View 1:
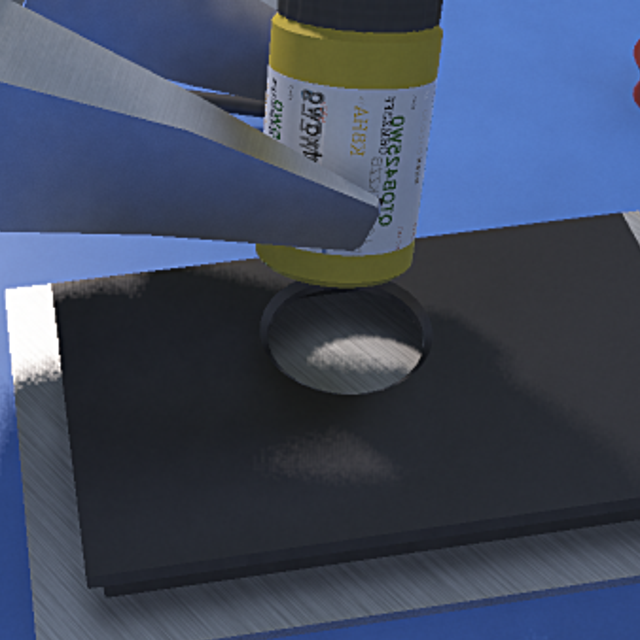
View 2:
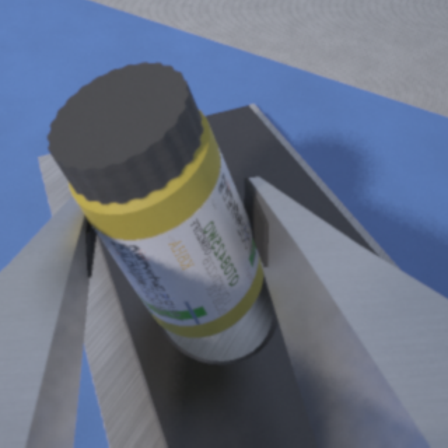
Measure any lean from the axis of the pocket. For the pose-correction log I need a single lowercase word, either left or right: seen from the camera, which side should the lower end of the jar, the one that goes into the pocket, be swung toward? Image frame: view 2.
left
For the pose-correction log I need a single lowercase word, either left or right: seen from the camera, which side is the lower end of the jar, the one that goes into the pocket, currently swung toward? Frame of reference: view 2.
right
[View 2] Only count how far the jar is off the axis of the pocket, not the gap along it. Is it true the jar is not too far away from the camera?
Yes
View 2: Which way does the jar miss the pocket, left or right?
left
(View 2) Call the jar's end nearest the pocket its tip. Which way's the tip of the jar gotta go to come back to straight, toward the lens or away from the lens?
Toward
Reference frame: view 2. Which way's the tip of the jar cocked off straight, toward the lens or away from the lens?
Away
